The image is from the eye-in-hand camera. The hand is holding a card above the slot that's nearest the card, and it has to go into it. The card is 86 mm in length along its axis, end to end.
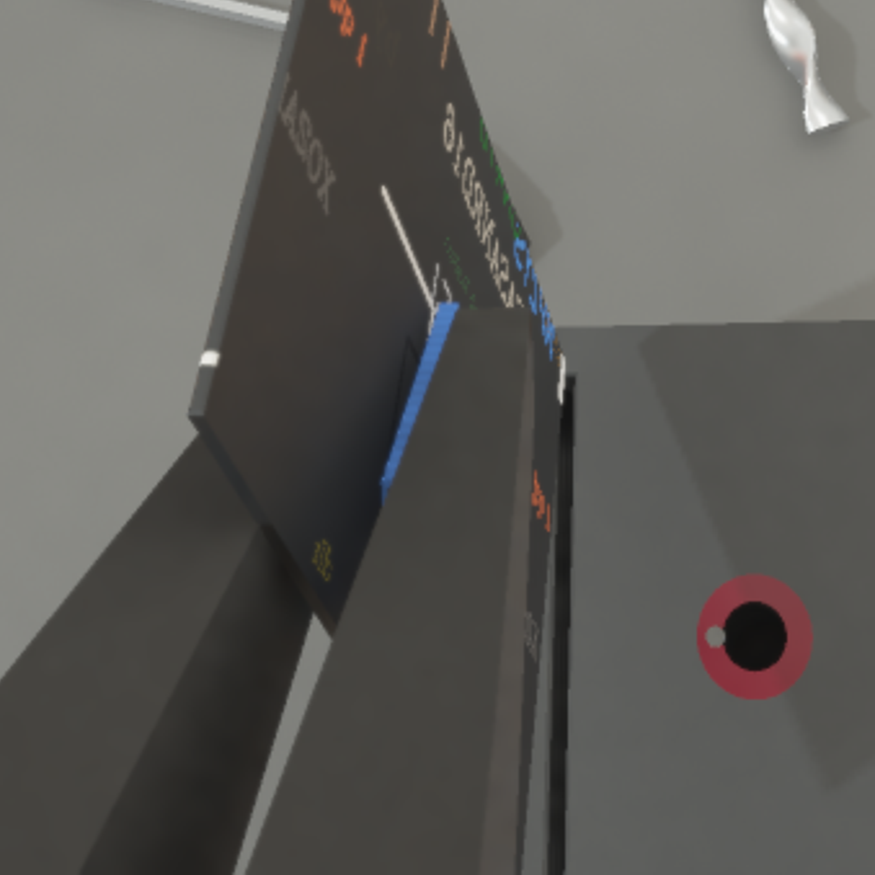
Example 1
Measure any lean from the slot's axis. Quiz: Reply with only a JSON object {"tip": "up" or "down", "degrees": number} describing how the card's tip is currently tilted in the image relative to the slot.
{"tip": "down", "degrees": 19}
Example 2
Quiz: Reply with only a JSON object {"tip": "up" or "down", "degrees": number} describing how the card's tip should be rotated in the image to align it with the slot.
{"tip": "up", "degrees": 19}
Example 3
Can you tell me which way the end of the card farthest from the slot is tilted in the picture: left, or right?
Left
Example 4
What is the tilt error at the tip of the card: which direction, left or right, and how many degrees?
Right, 4°
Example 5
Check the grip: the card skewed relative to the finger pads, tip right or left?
Right
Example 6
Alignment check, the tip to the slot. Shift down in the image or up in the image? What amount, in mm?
Down, 1.8 mm
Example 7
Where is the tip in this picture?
(540, 608)
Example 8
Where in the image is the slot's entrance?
(560, 638)
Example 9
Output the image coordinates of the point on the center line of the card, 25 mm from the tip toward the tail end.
(486, 486)
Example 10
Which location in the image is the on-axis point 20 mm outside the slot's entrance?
(533, 625)
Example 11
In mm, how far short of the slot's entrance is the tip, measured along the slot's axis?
Can't tell exactly when looking along the axis: about 4 to 25 mm. A side view would settle it.
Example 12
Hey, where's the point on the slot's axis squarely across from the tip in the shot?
(539, 627)
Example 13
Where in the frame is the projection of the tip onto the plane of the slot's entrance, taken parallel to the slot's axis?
(561, 620)
